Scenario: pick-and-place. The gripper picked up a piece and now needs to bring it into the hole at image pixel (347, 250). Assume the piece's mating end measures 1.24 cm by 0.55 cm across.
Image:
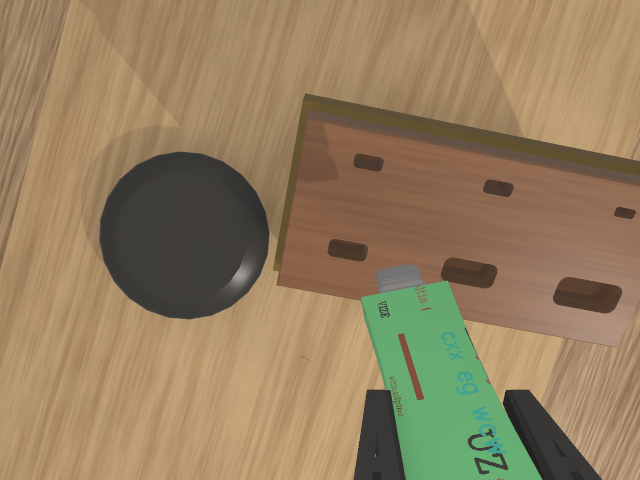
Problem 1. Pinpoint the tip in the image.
[396, 273]
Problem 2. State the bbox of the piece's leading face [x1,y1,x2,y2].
[377, 263, 414, 282]
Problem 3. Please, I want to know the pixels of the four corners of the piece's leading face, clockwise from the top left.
[377, 270], [412, 263], [414, 276], [379, 282]
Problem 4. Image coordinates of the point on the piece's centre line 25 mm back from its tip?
[415, 328]
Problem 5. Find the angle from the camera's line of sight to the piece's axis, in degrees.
36.5°
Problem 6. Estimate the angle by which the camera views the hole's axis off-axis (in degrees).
24.5°
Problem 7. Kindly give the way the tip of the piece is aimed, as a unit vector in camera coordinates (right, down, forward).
[-0.07, -0.51, 0.86]
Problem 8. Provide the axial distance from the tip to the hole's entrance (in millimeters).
26.3 mm
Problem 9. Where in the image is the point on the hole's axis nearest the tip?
[349, 286]
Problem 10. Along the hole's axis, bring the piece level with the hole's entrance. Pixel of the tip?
[387, 238]
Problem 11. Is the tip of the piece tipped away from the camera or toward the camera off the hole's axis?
Toward
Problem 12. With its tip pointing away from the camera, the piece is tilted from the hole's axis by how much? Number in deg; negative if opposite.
-8.4
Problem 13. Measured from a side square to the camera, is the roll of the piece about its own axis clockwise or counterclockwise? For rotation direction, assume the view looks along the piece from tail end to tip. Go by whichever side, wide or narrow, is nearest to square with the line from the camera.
Clockwise
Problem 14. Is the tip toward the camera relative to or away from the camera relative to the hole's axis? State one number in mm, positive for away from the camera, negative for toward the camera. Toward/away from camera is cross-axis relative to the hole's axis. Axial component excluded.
-2.5
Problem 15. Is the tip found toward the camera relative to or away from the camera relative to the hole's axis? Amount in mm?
Toward, 2.5 mm
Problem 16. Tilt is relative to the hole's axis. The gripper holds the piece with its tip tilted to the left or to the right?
The tip is tilted to the left.
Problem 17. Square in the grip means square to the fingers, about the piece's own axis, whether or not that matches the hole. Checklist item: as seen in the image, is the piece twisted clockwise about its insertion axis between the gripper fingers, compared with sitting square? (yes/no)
No
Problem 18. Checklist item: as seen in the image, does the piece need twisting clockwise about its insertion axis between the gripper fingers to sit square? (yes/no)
Yes
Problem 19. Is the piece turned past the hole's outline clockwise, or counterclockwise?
counterclockwise
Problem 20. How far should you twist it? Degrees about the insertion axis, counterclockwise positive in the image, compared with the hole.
-21.6
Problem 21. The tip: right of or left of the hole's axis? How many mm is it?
Right, 14.1 mm
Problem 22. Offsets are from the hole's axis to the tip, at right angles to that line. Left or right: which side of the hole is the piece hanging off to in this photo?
right
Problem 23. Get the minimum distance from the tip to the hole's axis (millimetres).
14.3 mm
